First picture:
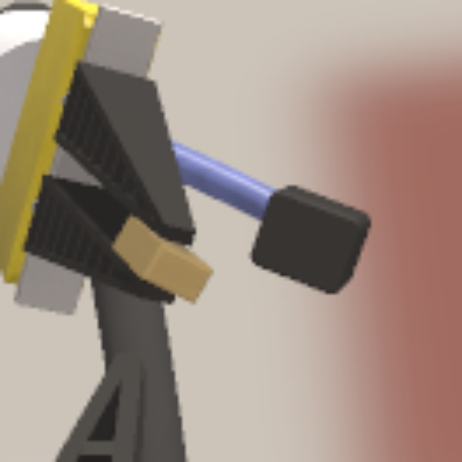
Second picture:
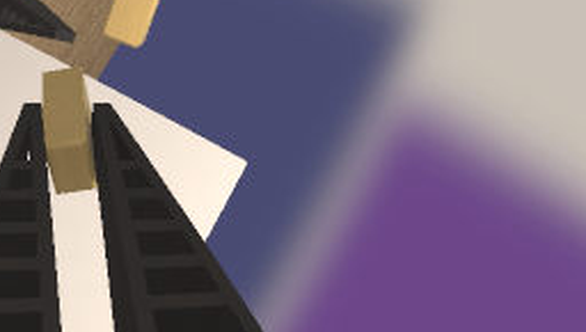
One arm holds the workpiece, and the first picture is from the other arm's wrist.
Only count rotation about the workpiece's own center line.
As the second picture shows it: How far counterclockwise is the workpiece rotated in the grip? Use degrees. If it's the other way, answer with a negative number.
14

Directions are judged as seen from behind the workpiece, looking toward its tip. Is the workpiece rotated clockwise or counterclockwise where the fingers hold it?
counterclockwise
